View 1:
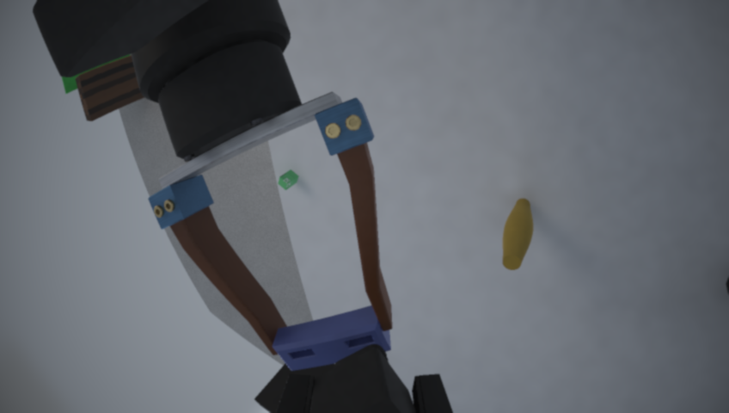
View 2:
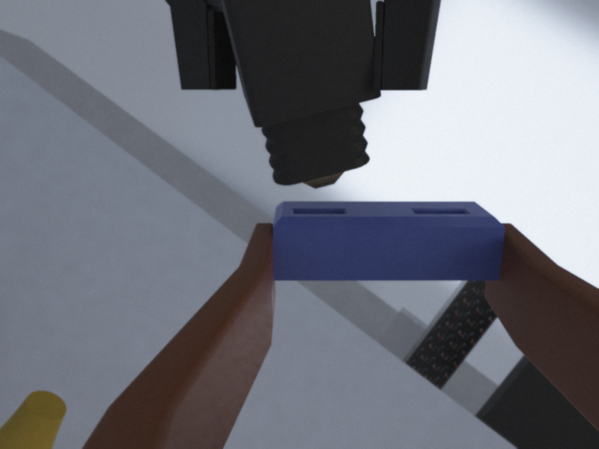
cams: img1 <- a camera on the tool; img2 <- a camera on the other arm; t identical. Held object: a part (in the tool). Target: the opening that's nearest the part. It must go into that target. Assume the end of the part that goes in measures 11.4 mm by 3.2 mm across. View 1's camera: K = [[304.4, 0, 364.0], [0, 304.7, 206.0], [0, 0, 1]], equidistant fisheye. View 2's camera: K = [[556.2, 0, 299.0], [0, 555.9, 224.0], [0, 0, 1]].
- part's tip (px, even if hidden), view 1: (359,356)
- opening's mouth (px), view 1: (359,342)
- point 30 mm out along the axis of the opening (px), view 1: (358,394)
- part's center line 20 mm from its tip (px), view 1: (361,380)
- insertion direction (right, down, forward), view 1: [0.01, -0.36, 0.93]
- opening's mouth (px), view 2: (319,211)
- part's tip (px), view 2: (324,185)
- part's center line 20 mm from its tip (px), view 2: (310,112)
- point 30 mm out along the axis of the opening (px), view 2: (320,90)
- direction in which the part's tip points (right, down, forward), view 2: [0.18, 0.84, 0.52]
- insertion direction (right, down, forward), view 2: [0.00, 0.96, 0.27]
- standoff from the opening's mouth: 5.9 mm
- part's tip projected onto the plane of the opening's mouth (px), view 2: (324,207)
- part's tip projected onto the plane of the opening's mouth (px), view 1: (359,347)
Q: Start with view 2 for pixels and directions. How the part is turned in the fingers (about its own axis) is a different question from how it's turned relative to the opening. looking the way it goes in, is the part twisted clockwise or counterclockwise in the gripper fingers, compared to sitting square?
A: counterclockwise
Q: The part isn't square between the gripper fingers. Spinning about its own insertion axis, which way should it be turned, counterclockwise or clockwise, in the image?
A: clockwise
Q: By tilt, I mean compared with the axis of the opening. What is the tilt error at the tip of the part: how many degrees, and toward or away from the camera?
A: 16.2° away from the camera
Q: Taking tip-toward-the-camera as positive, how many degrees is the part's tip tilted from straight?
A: -16.2 degrees
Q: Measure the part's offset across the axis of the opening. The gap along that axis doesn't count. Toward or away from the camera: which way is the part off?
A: Away from the camera
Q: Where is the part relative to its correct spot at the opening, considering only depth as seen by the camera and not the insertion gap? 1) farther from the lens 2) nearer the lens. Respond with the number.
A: 1
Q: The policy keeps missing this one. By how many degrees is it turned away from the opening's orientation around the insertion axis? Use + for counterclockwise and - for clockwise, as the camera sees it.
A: 9.3°
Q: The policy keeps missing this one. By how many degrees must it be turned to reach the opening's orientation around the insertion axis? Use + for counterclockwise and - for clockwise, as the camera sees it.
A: -9.3°
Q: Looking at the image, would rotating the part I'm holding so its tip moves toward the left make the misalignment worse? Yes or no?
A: No
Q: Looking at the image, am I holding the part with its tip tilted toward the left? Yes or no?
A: No
